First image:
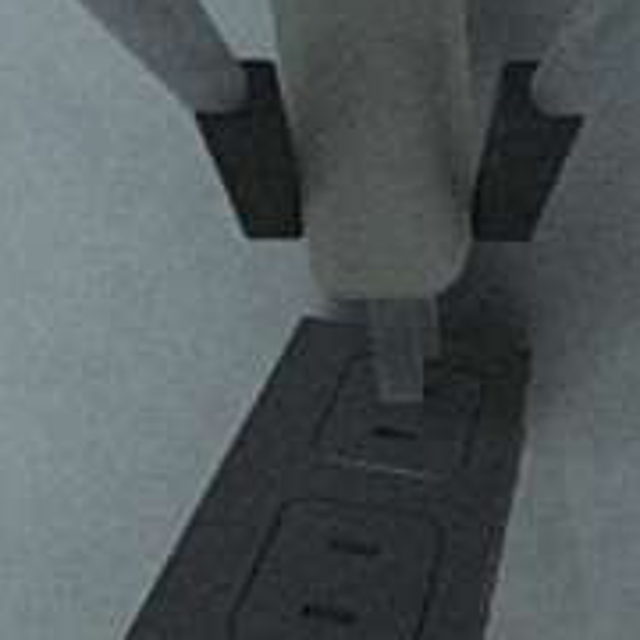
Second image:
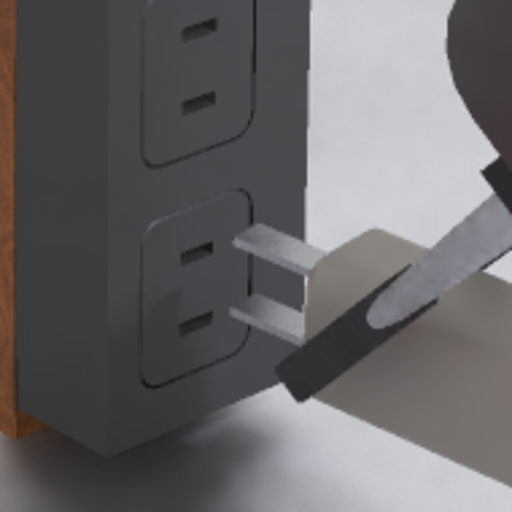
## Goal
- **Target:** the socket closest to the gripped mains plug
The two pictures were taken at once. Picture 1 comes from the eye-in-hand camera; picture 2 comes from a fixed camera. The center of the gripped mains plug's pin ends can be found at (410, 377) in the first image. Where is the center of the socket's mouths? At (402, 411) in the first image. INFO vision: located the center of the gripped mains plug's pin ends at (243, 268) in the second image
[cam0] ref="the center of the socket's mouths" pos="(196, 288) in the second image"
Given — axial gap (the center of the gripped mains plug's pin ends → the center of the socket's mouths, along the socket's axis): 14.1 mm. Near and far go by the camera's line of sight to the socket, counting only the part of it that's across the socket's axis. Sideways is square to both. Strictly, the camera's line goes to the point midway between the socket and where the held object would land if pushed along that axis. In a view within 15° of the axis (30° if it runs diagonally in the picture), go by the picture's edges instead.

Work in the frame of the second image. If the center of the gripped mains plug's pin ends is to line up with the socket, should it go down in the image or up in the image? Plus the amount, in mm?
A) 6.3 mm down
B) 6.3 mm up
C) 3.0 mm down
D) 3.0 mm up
A

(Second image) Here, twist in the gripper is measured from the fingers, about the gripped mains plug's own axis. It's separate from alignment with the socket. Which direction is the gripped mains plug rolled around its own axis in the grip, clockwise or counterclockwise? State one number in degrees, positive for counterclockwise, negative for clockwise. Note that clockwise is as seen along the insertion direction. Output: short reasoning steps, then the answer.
Across its tip, its midline runs from (241, 307) to (244, 229)
Square in the fingers, that would run from (247, 303) to (238, 233)
So it's rolled about 12° clockwise
Answer: -12

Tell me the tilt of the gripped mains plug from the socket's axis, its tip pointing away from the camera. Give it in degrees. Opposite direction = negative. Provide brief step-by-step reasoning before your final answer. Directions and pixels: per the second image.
If it were straight, the gripped mains plug would be seen about 49° from end-on
It's seen about 57° from end-on
Its back end leans 57 - 49 = 8° away from the camera, so its tip points toward the camera
Answer: -8

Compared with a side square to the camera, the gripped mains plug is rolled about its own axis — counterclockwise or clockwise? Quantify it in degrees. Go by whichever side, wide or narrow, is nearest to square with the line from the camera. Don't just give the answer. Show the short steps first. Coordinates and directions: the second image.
Across its tip, its midline runs from (241, 307) to (244, 229)
Square to the camera, that would run from (225, 309) to (260, 227)
So it's rolled about 35° counterclockwise
Answer: 35° counterclockwise

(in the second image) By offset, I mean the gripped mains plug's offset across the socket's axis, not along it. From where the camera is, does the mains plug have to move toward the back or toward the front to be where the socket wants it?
back

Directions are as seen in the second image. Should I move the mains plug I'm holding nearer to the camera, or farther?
I should move it farther.
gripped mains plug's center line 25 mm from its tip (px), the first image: (394, 221)
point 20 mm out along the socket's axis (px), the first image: (407, 307)
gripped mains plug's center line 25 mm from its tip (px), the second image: (367, 322)
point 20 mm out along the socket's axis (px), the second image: (280, 331)
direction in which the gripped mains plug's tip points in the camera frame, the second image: [-0.78, -0.27, 0.56]
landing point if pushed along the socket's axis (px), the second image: (184, 239)
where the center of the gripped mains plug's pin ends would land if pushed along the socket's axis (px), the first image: (406, 450)

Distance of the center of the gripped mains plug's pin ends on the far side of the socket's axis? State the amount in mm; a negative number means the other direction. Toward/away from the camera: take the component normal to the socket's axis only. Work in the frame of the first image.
-10.2

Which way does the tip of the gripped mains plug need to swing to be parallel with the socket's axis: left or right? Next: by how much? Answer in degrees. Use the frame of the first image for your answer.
7° left

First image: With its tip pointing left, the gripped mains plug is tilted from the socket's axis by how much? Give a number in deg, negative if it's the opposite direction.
-7
